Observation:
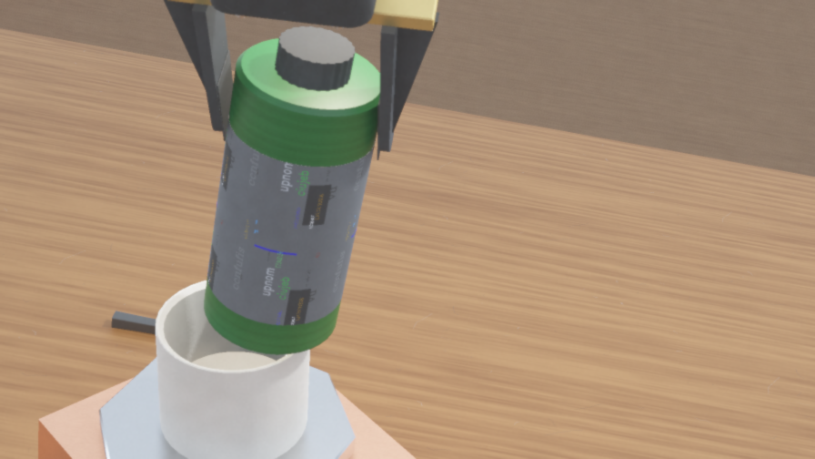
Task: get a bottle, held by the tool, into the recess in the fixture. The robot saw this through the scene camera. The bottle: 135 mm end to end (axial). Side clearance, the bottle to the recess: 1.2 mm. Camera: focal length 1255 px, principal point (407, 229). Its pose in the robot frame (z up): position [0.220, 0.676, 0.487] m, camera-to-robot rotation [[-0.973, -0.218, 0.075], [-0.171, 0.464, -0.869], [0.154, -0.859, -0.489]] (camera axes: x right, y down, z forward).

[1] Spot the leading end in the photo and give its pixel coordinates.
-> (270, 313)
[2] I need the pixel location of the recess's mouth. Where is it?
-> (233, 322)
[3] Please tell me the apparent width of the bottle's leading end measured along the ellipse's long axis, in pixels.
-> 125
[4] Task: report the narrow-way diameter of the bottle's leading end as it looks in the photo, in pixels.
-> 79
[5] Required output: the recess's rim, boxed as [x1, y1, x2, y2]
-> [163, 281, 303, 367]
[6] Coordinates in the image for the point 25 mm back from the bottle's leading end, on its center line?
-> (278, 269)
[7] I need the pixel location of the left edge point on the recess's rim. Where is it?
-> (163, 322)
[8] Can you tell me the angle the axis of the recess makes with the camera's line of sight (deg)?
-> 52
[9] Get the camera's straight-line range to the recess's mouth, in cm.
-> 56.8 cm
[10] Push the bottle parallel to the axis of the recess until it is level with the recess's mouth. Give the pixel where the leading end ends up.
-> (270, 322)
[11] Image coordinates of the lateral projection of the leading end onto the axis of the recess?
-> (233, 312)
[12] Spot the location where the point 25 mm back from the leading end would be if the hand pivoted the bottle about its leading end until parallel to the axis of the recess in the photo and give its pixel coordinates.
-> (270, 267)
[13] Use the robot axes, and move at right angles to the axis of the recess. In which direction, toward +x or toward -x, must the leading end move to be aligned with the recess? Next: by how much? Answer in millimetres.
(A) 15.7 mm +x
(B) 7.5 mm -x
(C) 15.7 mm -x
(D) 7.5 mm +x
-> A
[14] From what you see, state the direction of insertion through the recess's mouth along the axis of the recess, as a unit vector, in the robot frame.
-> [-0.07, -0.08, -0.99]
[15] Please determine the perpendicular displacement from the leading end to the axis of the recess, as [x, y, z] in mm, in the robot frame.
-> [15.7, 3.8, -1.4]
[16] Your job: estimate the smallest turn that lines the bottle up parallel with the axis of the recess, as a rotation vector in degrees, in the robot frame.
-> [0, 7, -1]
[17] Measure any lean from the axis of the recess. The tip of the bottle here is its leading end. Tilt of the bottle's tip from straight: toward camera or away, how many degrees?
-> Away, 2°
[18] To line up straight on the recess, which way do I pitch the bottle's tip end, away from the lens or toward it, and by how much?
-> Toward the lens, 2°
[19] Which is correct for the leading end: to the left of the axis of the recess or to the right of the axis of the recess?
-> Right
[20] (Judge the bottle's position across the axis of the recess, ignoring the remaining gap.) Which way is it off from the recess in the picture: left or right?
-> Right
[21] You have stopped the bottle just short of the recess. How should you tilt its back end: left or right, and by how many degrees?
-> Left, 7°
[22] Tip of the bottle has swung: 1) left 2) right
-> 1
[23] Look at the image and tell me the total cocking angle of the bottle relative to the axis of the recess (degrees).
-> 7
